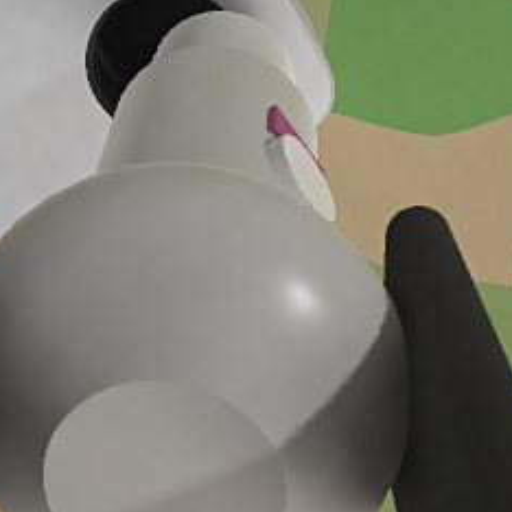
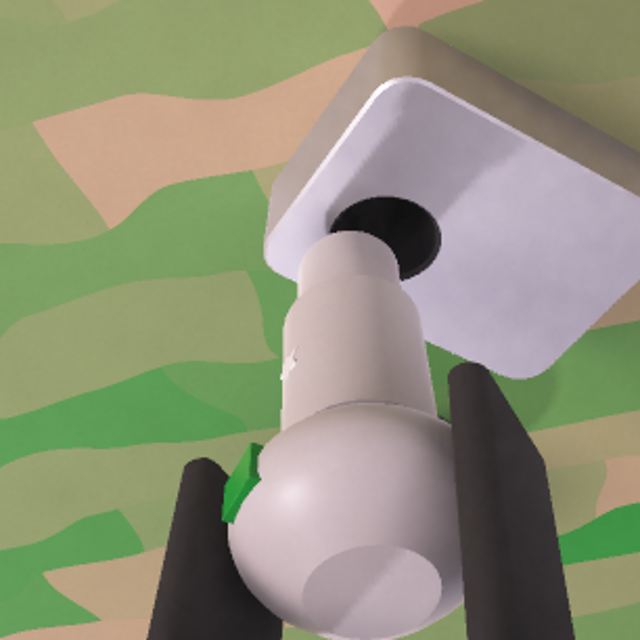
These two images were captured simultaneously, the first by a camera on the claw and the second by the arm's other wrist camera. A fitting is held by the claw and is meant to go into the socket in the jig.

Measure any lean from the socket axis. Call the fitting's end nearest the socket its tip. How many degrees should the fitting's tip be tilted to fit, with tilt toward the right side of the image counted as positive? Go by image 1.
-7°

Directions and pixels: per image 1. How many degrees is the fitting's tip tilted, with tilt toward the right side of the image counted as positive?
7°

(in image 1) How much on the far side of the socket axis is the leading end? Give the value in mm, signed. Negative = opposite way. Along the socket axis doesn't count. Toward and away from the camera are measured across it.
+0.5

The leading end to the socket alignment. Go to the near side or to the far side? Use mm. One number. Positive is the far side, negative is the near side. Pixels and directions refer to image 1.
-0.5

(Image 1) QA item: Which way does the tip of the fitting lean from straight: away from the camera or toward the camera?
The tip leans 4° toward the camera.

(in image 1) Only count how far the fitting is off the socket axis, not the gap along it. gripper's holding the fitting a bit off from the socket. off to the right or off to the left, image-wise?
to the right

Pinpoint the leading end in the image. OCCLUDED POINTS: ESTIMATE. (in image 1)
[223, 75]

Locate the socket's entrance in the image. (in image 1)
[164, 61]

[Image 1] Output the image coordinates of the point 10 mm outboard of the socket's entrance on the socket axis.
[164, 100]

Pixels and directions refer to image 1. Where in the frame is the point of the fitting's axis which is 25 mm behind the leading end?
[202, 215]

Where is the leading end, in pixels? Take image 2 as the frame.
[348, 270]

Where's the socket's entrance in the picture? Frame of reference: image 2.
[385, 240]

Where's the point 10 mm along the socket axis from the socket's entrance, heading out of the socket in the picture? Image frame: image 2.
[385, 289]

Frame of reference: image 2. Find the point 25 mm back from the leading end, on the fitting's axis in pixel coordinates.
[357, 395]

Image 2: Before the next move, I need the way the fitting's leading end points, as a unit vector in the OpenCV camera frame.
[-0.08, -0.45, 0.89]

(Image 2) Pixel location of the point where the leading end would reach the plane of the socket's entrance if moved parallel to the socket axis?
[349, 254]

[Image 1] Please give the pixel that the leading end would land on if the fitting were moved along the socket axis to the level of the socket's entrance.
[221, 63]

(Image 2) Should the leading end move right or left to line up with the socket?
Right
